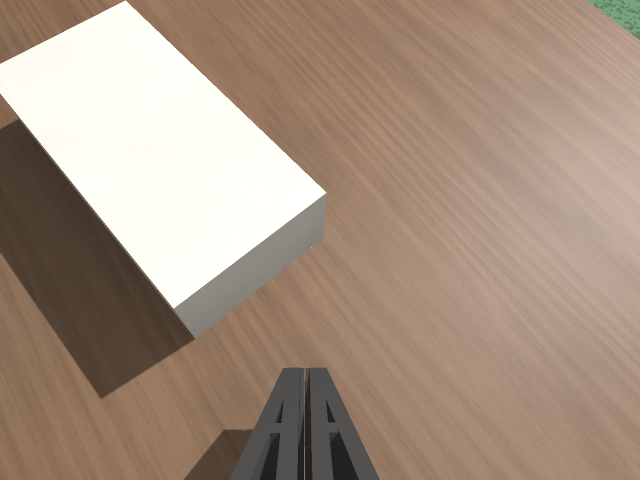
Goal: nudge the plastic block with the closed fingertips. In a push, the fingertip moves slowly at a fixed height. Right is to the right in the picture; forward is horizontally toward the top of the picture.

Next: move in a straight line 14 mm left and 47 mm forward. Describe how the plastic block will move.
It slides, and turns counterclockwise by about 10° (seen from above).
